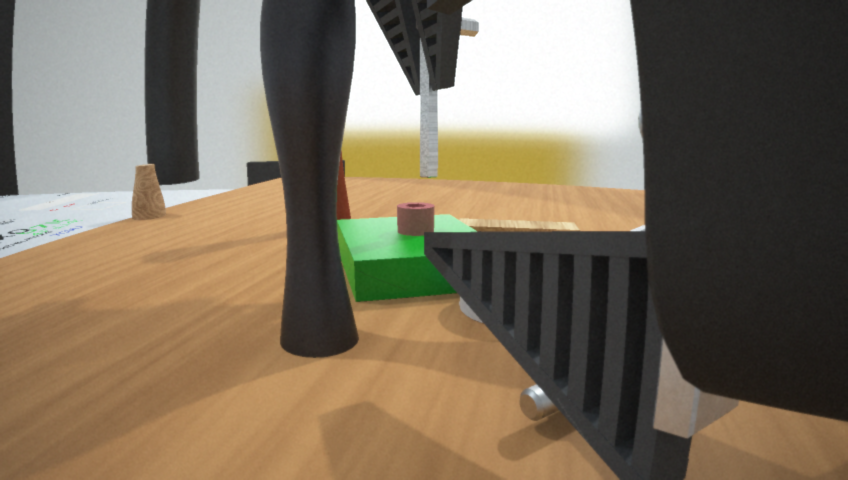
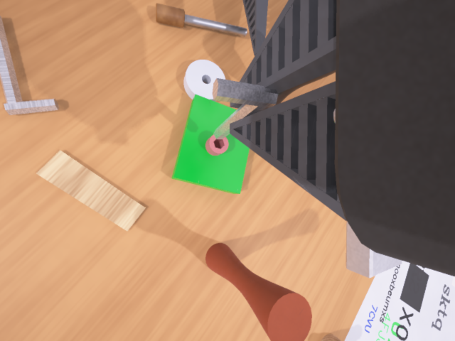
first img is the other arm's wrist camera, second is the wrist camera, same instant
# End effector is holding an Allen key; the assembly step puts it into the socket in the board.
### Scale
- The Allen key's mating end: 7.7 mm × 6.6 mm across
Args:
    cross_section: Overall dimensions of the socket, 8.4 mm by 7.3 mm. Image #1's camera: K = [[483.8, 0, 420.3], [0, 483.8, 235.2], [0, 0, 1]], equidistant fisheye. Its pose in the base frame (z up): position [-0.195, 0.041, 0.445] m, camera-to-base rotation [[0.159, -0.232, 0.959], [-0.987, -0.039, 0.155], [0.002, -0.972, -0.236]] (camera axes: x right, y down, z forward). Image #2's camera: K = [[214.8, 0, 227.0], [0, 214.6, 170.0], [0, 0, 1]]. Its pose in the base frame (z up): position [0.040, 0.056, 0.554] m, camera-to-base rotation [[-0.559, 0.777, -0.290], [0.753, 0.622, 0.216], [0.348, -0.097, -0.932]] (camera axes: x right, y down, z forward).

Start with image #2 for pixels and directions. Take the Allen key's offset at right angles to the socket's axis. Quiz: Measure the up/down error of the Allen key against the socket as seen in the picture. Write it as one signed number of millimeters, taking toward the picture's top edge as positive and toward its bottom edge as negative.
+3.2 mm
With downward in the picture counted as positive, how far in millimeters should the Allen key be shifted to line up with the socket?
+3.2 mm
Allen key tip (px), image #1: (428, 176)
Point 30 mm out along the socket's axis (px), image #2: (235, 132)
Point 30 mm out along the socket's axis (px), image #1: (415, 126)
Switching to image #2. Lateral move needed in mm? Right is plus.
3.9 mm
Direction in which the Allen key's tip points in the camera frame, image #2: [-0.35, 0.10, 0.93]
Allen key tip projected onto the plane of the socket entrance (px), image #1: (428, 206)
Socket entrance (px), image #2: (219, 143)
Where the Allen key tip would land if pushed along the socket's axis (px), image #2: (213, 138)
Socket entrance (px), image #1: (415, 205)
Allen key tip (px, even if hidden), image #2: (218, 134)
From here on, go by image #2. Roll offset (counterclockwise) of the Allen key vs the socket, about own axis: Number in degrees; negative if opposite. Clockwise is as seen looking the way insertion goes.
14
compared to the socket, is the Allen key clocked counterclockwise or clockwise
counterclockwise
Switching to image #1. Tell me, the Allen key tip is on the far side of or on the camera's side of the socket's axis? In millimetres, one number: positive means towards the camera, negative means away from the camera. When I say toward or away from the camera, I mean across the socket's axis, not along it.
1.0
